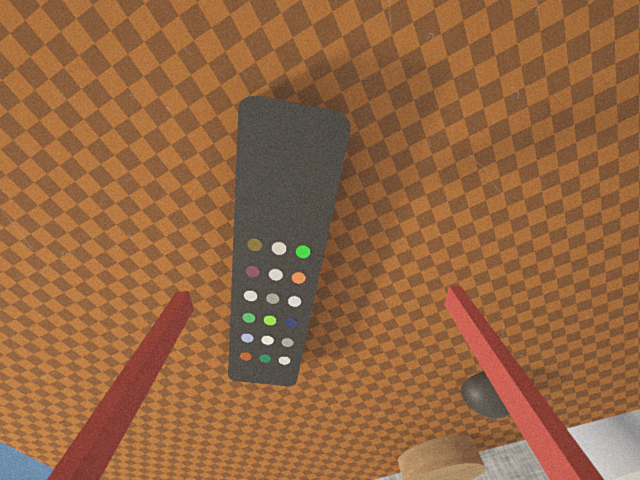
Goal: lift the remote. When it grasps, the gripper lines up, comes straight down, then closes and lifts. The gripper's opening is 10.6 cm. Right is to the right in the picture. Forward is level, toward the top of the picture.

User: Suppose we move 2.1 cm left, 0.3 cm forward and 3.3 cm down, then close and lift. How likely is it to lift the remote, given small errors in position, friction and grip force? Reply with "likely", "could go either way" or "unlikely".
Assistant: likely
